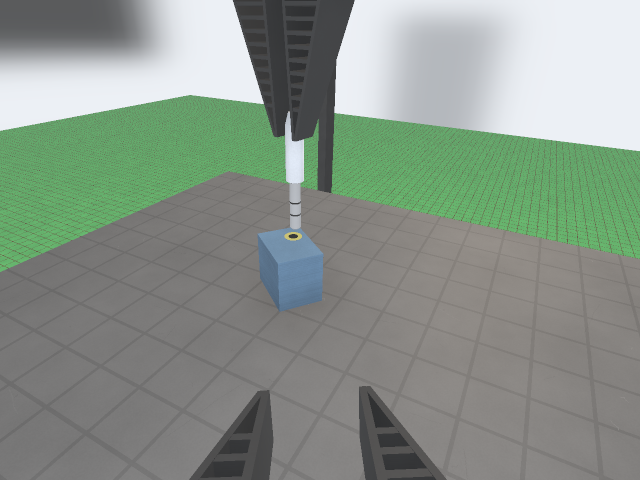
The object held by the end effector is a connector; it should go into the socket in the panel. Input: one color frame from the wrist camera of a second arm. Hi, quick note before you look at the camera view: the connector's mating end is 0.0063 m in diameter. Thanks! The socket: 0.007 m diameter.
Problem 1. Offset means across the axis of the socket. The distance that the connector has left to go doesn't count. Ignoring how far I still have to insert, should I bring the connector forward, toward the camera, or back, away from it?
I should bring it back.

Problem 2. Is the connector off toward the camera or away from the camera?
toward the camera

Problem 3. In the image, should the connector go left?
Yes

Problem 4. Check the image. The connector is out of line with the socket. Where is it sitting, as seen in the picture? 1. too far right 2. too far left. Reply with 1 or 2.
1
